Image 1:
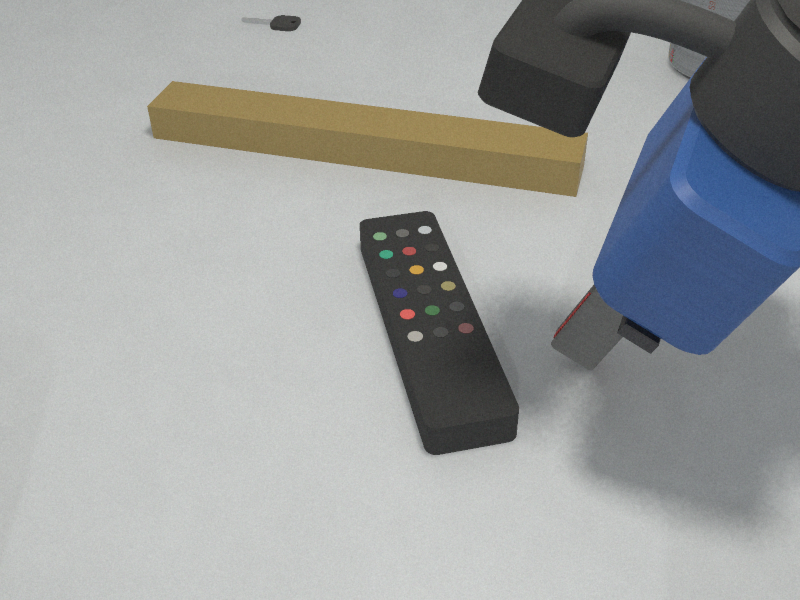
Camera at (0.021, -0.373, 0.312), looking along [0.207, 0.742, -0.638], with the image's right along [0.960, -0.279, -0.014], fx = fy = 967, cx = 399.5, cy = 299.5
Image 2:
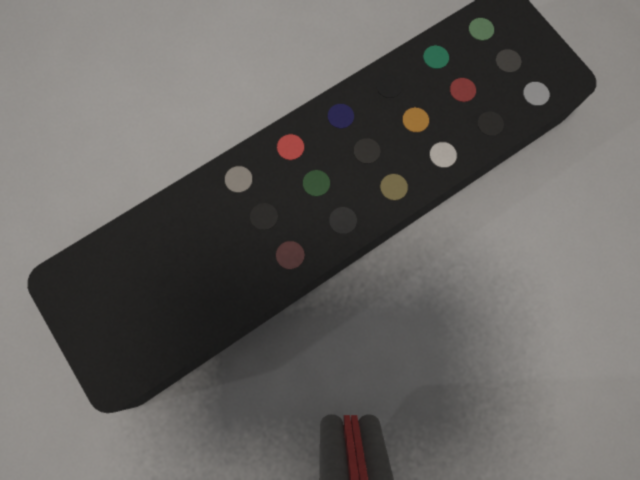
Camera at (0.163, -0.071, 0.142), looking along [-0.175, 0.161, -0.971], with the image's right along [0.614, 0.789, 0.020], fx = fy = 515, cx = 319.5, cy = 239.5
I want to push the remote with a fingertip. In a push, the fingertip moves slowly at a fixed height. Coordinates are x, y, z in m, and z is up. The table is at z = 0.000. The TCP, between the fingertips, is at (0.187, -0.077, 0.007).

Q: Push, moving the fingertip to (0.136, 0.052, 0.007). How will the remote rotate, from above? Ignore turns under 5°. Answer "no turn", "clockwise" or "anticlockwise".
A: anticlockwise
